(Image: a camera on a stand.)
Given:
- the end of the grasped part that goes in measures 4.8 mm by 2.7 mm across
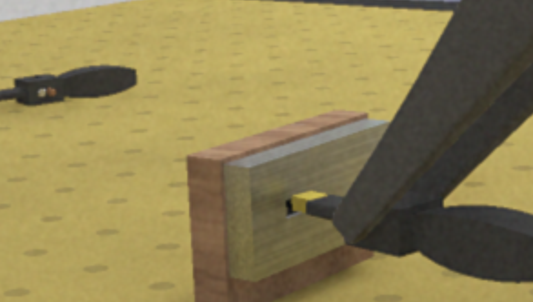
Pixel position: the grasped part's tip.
(301, 200)
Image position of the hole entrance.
(295, 206)
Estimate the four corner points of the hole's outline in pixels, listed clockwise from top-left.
(286, 201), (302, 195), (303, 210), (287, 216)
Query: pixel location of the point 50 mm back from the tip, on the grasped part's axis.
(528, 250)
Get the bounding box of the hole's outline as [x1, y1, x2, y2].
[286, 195, 303, 216]
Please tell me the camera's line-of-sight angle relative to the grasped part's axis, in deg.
47 deg
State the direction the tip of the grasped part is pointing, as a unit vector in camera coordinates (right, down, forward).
[-0.65, -0.08, 0.75]
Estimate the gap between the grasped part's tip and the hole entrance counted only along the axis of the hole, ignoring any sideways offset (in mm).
2 mm
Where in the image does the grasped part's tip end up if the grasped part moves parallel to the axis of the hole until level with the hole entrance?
(291, 199)
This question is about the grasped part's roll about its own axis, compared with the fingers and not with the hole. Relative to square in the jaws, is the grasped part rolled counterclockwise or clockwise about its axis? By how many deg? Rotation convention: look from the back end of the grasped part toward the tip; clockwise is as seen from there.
Can't tell exactly from this view: somewhere between 5 deg clockwise and 23 deg counterclockwise. I'd look again from closer, or from another side.
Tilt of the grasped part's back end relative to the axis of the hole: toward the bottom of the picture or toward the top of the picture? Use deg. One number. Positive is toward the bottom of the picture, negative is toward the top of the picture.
3
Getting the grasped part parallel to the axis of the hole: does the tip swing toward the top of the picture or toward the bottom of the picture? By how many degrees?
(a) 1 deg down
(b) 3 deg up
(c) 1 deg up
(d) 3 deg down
d
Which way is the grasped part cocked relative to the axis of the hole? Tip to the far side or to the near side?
Far side
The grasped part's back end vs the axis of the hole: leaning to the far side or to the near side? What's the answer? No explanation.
Near side
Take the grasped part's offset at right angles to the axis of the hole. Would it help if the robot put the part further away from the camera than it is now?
Yes
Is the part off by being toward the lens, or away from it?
Toward the lens, 1 mm.
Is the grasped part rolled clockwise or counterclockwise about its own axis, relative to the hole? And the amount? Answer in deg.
Can't tell exactly from this view: somewhere between 10 deg clockwise and 18 deg counterclockwise. I'd look again from closer, or from another side.
